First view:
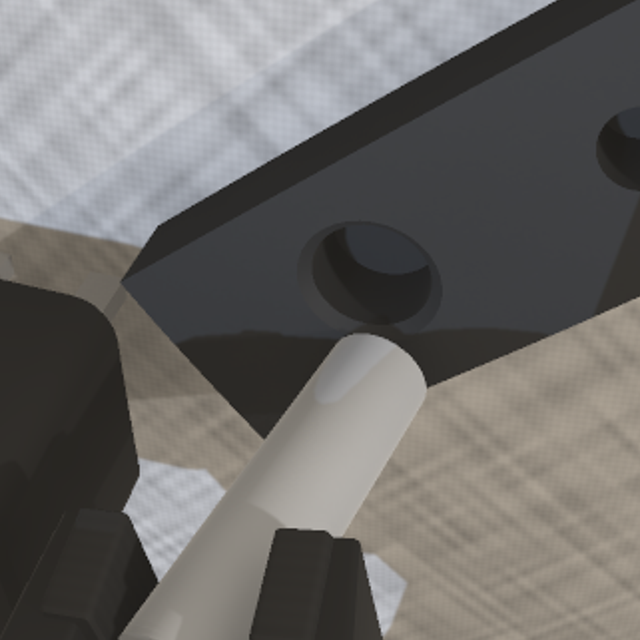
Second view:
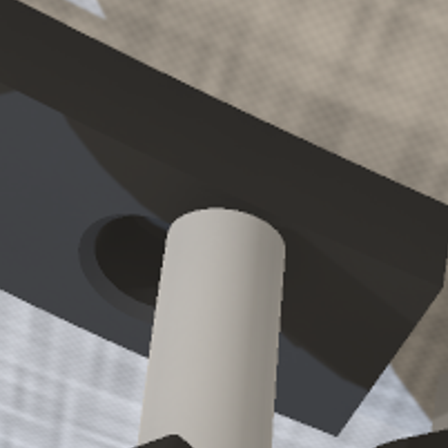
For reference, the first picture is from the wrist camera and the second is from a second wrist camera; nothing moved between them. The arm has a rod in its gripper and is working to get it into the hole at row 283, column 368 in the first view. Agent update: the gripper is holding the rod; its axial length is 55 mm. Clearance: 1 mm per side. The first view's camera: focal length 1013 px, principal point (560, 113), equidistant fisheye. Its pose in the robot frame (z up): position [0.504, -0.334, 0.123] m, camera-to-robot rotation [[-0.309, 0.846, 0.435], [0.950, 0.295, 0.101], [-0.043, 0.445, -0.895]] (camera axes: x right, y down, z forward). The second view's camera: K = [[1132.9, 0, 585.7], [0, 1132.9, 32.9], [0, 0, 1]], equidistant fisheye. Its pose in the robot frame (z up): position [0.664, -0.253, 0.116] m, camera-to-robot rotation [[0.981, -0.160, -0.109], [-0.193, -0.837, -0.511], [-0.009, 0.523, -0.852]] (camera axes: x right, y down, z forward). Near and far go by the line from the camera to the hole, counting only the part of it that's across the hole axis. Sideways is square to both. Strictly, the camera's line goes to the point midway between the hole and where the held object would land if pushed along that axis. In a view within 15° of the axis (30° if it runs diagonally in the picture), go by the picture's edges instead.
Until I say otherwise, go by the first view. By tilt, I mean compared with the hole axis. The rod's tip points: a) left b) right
b
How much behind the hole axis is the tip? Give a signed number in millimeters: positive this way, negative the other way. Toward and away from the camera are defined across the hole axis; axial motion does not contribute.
14
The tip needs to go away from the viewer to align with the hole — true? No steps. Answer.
No
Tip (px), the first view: (378, 375)
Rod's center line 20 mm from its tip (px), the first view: (314, 470)
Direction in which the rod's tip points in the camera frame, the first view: [0.28, -0.42, 0.86]
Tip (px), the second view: (226, 245)
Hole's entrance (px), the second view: (149, 272)
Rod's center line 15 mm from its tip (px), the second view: (214, 350)
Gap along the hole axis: 2 mm
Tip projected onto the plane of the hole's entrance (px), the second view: (229, 235)
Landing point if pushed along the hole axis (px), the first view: (380, 366)
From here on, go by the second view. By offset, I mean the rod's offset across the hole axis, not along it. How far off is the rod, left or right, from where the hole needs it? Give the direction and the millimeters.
8 mm right
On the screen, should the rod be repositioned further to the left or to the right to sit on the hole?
It should be repositioned further to the left.
